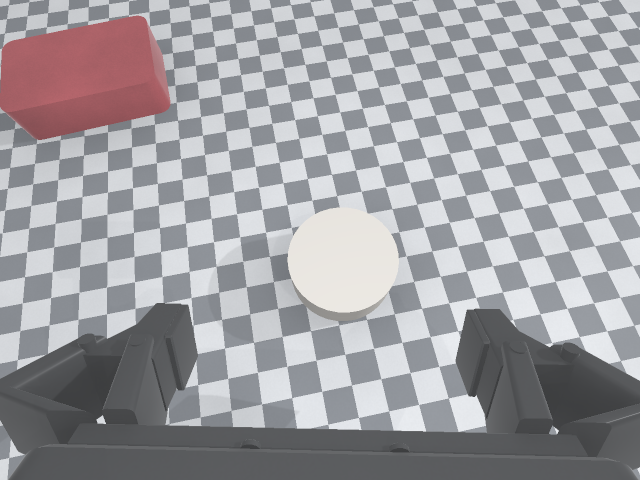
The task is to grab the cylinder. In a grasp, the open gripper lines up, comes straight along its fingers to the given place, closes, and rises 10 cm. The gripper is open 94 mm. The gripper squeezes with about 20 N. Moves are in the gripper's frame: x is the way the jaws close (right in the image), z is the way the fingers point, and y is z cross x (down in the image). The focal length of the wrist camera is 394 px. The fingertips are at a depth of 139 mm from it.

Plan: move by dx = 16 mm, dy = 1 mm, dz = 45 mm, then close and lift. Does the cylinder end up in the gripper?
Yes

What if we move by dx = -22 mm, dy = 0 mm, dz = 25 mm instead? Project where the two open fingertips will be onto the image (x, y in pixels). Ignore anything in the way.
[159, 288] and [387, 292]

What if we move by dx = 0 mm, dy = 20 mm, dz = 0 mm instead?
[201, 371] and [451, 377]

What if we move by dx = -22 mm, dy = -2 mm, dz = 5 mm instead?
[138, 316] and [396, 320]

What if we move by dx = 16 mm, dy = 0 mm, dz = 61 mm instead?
[263, 247] and [456, 250]

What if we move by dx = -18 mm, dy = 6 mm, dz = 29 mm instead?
[175, 296] and [395, 300]

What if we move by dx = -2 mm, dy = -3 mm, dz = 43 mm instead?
[217, 260] and [428, 263]
